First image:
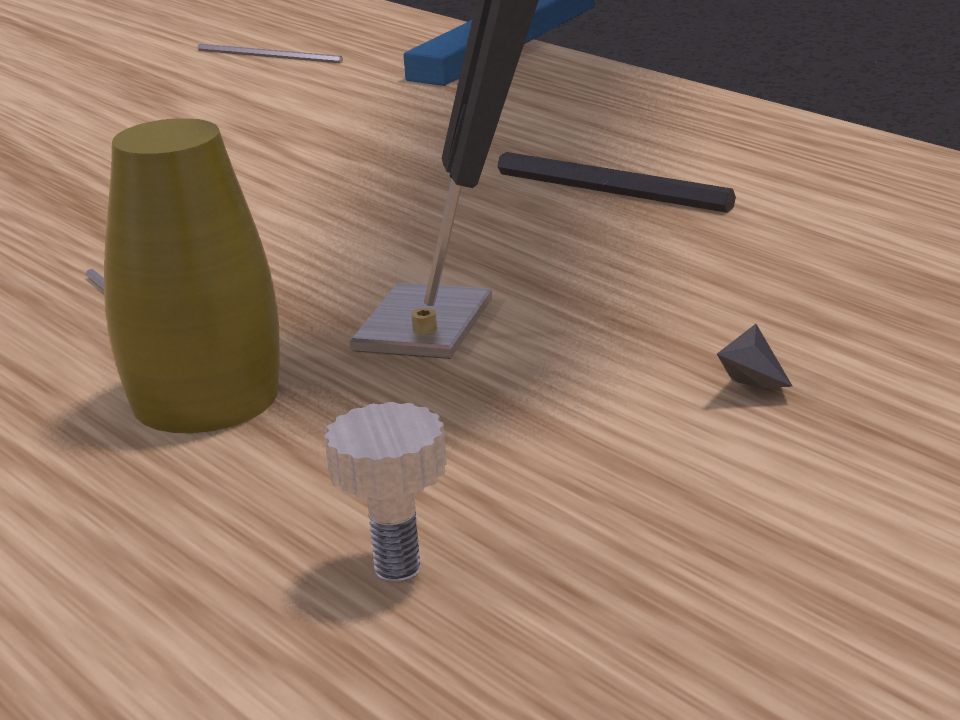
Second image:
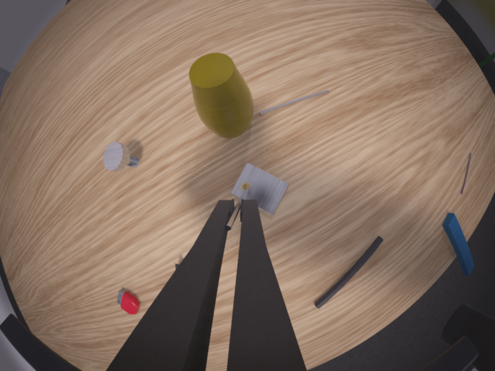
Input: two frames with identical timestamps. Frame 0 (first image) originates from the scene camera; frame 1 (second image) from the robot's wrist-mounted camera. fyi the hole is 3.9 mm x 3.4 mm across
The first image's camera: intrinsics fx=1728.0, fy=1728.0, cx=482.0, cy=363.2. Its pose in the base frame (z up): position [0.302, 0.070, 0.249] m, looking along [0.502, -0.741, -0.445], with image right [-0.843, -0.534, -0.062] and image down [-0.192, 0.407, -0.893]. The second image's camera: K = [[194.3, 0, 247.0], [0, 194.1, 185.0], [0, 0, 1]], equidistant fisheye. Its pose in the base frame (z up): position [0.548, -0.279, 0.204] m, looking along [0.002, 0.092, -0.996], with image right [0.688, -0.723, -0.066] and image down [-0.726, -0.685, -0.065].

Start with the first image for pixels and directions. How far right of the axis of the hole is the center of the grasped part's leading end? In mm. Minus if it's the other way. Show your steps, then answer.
Tip at (429, 304), hole at (423, 313)
Gap along the axis ≈ 1.9 mm
Pushed straight in, it lands at (429, 310)
Its miss has a component of 6.4 px right
Scale that way ≈ 3.79 px/mm
Offset = 6.4 / 3.79 = 1.7 mm
Final answer: 1.7

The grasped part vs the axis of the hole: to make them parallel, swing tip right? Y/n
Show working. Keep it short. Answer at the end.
Tip at (429, 304)
30 mm back along its center line: (452, 199)
If it were straight, that would be at (420, 197)
The difference has a component of 32.1 px right
At about 3.9 px/mm, that's 32.1 / 3.9 = 8.2 mm
Its back end leans asin(8.2 / 30) = 16° that way, so its tip points left
Final answer: Yes

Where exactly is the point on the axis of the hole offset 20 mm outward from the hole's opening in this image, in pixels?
(417, 242)

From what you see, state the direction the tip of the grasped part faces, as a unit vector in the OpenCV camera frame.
[-0.21, 0.88, 0.43]

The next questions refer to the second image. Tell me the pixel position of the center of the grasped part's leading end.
(246, 189)

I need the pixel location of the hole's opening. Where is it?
(245, 186)

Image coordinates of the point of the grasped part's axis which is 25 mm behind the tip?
(242, 198)

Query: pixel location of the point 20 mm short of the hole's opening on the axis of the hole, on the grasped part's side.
(243, 184)

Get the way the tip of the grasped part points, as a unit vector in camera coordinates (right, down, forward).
[0.11, -0.21, 0.97]

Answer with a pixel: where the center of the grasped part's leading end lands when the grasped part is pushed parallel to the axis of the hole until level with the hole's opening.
(246, 189)

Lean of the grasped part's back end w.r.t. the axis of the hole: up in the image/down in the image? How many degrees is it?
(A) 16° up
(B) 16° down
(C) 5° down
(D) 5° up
B

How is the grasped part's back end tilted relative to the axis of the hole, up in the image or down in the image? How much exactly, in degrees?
Down, 16°
